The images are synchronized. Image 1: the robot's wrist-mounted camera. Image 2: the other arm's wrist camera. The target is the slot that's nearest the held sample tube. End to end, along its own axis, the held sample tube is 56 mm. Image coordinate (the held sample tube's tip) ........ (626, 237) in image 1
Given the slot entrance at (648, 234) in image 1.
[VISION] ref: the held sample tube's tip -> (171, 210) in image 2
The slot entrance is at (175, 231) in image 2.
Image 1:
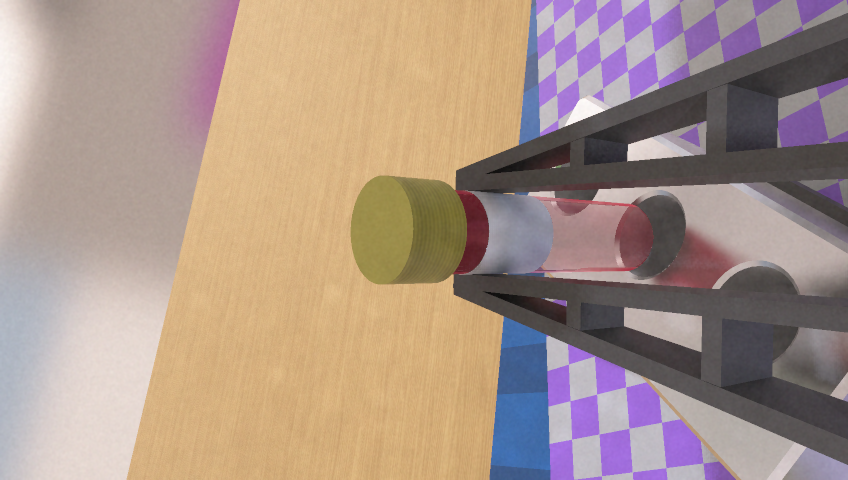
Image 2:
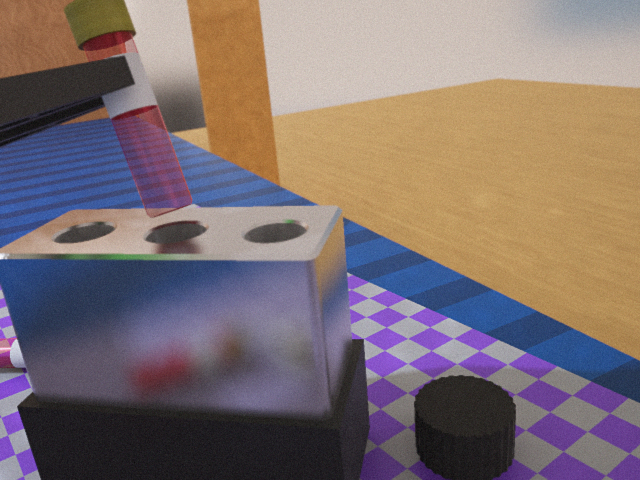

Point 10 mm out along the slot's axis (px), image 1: (609, 220)
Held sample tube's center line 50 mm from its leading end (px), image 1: (412, 230)
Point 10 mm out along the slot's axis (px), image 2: (169, 195)
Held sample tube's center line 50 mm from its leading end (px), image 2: (102, 26)
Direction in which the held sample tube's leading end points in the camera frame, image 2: [0.31, 0.94, 0.17]
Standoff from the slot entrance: 5.3 mm
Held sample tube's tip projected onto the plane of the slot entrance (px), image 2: (174, 229)
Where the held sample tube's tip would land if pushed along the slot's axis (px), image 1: (647, 244)
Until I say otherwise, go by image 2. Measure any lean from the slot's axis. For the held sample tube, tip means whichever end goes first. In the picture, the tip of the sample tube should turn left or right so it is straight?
left
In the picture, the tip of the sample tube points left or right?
right
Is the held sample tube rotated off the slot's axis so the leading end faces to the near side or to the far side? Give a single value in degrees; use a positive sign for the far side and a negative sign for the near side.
-14
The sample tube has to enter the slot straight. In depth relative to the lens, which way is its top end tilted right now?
Away from the lens
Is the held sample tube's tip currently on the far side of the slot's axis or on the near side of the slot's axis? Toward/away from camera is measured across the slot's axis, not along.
Far side
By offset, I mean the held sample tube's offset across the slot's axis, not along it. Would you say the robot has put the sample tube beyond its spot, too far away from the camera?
Yes
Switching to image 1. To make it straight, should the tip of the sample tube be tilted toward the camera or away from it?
The tip should be tilted 13° toward the camera.
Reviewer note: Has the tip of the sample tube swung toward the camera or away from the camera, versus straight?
The tip has swung 13° away from the camera.
